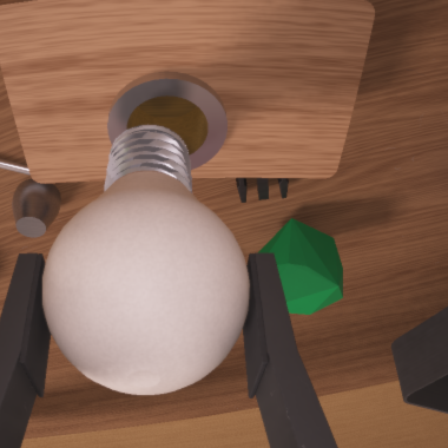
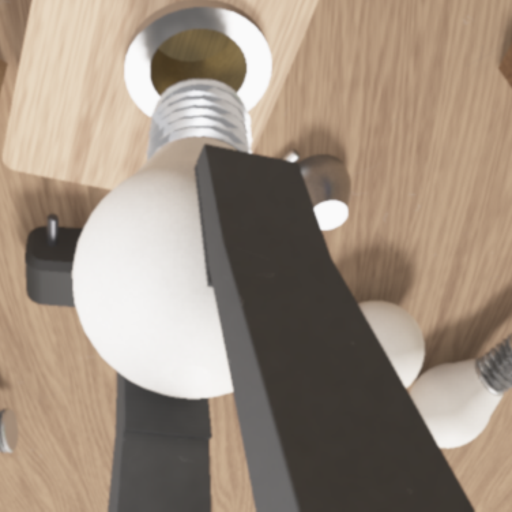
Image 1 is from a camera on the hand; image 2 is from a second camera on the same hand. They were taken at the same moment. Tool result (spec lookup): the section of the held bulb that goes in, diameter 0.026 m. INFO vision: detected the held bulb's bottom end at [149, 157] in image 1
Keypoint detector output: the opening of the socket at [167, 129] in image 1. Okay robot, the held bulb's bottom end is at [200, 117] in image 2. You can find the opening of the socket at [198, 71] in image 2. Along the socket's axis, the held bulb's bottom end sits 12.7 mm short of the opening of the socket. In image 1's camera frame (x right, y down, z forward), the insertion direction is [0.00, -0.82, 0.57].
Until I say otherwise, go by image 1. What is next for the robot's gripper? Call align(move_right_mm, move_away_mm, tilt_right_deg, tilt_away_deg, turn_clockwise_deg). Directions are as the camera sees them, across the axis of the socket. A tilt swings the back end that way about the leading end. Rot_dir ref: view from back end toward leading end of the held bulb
align(5.8, -1.6, 0, 5, 0)
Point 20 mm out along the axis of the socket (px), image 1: [167, 168]
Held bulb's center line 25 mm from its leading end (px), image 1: [147, 206]
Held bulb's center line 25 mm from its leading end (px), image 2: [198, 179]
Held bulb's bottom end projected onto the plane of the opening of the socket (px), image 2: [197, 89]
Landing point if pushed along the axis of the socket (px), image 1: [150, 133]
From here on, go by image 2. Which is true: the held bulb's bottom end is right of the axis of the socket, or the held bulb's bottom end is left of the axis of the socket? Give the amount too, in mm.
1.0 mm left
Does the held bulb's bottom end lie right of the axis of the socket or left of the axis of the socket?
Left
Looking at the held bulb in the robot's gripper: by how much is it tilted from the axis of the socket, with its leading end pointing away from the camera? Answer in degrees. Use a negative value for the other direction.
2
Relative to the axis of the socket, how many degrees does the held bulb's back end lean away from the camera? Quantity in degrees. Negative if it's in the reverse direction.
-2
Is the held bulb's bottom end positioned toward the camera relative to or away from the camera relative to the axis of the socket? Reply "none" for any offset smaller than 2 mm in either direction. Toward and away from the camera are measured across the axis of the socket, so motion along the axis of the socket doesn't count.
Away
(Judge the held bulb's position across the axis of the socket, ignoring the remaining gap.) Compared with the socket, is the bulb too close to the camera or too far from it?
Too far
